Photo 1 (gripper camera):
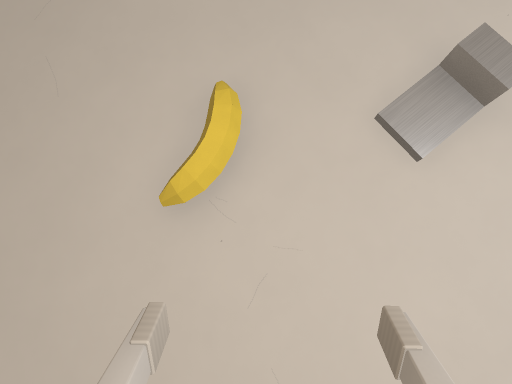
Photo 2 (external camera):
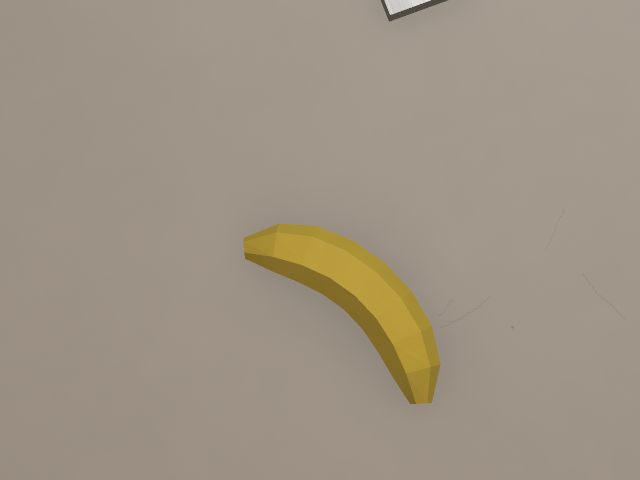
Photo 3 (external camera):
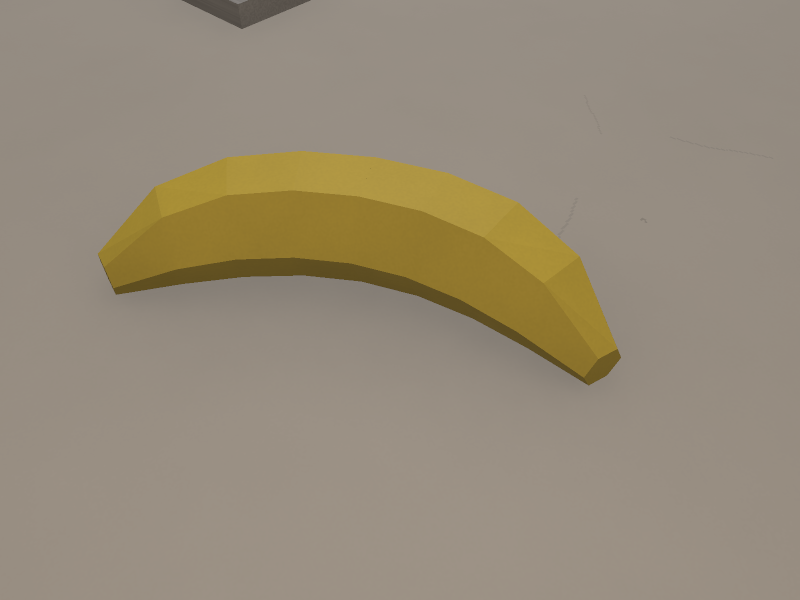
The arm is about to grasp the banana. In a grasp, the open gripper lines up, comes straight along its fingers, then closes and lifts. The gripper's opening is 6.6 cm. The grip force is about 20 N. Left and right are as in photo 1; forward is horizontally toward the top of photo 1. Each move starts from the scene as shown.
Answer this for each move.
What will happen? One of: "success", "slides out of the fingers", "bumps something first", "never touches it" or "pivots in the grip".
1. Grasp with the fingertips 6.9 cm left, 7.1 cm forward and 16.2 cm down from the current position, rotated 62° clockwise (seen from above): slides out of the fingers
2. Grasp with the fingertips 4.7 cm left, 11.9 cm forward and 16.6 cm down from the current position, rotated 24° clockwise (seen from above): success
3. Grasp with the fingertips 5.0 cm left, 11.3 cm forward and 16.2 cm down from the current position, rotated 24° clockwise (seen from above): success
